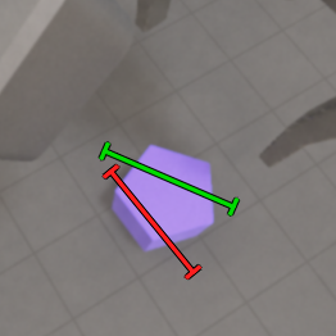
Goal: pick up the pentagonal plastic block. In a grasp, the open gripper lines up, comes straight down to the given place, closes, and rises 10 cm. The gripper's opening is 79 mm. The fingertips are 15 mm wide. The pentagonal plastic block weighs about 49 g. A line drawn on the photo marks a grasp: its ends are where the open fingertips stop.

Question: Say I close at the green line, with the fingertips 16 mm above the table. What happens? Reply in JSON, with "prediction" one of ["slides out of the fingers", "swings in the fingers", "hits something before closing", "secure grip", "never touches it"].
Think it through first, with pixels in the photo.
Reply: Open fingertips: (104, 151) and (233, 206)
Way in: clear.
The fingers overlap it by 14 mm from their tips.
Width at the pads: 41 mm
Once gripped, the pads press on it about 20° from head-on.
Weight: about 49 g
Center of mass: (162, 200), 13 mm horizontally from the middle of where it's gripped
The pads can hold that.
Answer: {"prediction": "secure grip"}
